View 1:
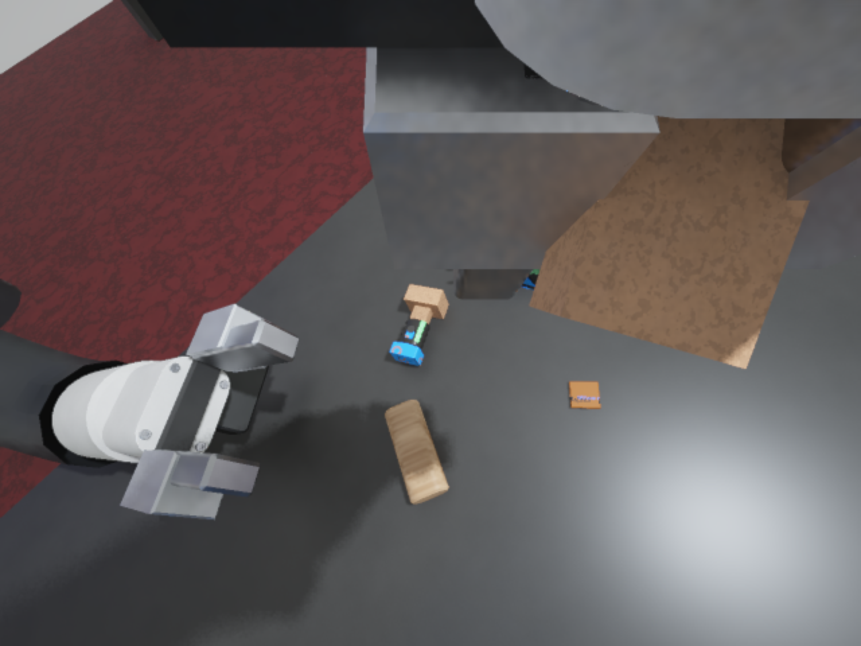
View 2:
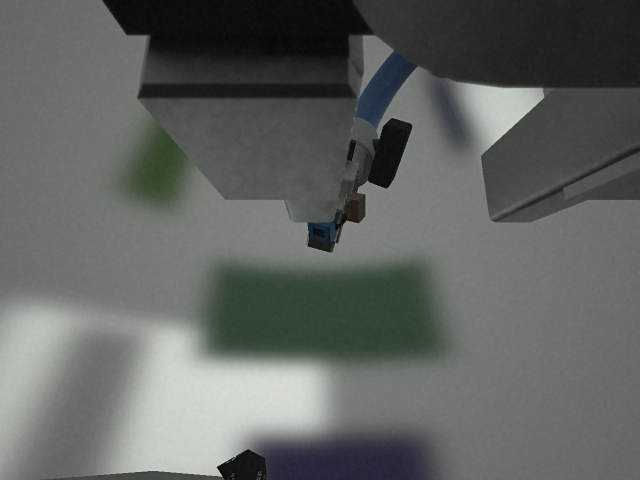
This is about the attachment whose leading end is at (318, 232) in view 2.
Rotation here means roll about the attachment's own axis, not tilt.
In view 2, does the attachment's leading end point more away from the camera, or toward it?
toward
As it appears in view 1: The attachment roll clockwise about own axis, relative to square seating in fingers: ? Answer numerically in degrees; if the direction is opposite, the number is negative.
+16
